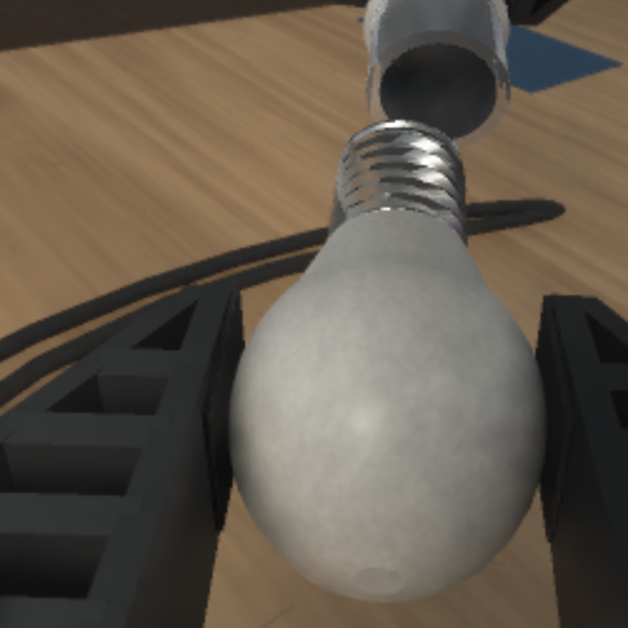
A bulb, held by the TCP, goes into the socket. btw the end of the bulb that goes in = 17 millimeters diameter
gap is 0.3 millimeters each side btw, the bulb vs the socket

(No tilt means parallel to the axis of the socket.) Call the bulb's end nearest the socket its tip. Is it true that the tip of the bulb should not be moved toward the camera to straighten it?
Yes
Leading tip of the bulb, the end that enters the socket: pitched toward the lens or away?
Toward the lens
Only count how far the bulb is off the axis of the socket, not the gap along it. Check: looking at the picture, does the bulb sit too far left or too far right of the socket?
Too far left
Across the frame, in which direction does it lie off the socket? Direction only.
left
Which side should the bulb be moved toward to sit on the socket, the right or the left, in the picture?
right
